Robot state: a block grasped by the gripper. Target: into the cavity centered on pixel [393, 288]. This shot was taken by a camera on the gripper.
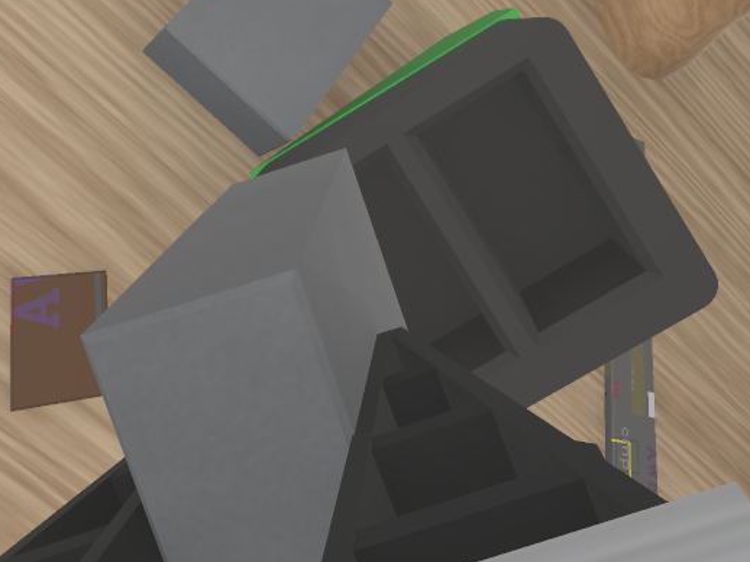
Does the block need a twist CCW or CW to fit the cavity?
It needs a 13° twist CCW.

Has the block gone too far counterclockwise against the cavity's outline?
No

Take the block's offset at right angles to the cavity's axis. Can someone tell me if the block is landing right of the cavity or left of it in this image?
It's landing left of it.

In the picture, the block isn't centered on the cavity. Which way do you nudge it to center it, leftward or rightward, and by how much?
Rightward, 11 mm

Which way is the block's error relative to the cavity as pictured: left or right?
Left

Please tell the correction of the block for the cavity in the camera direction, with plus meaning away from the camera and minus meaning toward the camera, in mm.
+11 mm

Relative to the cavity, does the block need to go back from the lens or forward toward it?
Back from the lens, 11 mm.

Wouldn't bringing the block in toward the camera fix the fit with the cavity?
No

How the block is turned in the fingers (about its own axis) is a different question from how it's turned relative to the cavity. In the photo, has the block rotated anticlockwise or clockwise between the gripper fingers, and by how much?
It has rotated 2° clockwise between the fingers.
